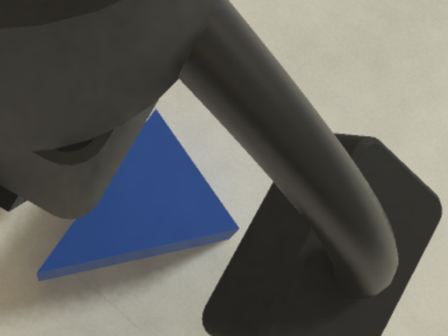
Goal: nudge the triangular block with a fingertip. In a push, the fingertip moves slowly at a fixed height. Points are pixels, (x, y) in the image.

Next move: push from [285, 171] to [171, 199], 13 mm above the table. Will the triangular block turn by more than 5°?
No
